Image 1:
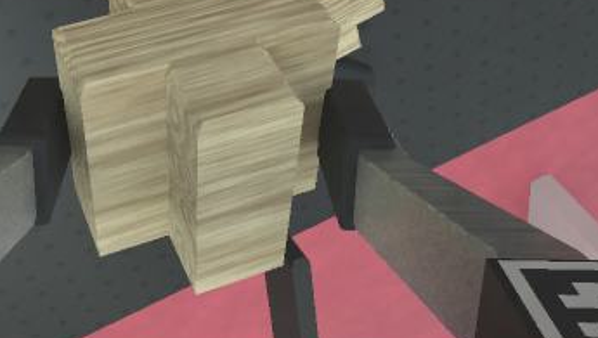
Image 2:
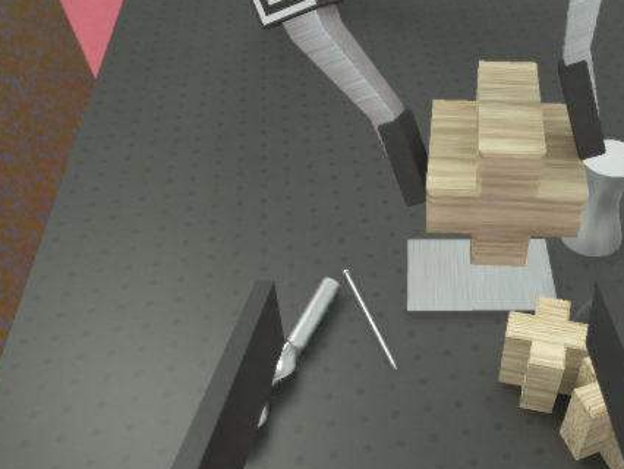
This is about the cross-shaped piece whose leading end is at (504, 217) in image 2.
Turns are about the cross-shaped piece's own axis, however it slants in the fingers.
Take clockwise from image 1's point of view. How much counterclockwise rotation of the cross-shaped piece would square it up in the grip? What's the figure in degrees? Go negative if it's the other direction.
-22
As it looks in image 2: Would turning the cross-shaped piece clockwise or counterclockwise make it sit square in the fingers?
counterclockwise
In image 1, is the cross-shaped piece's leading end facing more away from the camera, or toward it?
away
